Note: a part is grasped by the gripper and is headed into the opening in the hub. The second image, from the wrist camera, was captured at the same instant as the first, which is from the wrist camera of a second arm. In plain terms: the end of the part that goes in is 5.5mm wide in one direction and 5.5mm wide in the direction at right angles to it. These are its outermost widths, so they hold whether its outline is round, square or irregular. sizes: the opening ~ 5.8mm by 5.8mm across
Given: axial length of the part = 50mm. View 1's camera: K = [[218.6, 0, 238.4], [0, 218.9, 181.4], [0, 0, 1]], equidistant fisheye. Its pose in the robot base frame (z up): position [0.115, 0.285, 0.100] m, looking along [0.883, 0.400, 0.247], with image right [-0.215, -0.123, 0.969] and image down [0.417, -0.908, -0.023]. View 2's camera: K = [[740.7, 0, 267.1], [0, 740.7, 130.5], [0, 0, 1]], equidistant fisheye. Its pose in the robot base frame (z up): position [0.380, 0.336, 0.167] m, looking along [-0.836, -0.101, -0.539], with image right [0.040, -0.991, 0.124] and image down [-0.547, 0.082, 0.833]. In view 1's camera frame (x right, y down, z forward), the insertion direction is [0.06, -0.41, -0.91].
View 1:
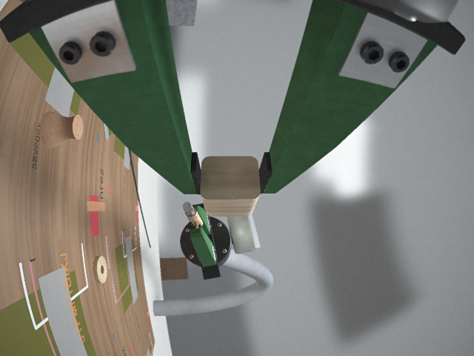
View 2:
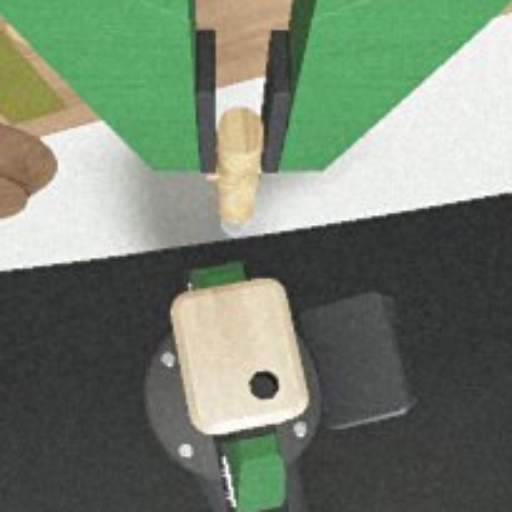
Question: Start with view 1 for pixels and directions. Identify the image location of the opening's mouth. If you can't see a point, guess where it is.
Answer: (240, 204)
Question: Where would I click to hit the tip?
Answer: (186, 205)
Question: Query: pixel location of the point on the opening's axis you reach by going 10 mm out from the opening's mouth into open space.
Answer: (239, 209)
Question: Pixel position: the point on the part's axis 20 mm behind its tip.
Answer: (192, 214)
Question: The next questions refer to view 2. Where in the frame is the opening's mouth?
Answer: (264, 385)
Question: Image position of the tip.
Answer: (234, 222)
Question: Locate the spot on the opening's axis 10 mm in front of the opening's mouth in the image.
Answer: (267, 381)
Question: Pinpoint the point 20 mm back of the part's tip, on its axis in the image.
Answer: (236, 193)
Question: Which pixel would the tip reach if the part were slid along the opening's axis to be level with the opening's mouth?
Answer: (234, 223)
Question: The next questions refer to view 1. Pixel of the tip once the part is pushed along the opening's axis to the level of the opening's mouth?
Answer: (186, 205)
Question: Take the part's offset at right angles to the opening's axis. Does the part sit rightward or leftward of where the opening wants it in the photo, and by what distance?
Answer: Leftward, 33.1 mm
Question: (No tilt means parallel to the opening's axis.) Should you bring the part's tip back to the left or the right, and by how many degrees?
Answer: The right, 2°
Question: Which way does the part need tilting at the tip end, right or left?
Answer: Right
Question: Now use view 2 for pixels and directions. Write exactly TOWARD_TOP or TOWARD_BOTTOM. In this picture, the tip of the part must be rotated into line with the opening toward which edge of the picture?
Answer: TOWARD_BOTTOM
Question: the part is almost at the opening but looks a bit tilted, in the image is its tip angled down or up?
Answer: its tip is angled up.
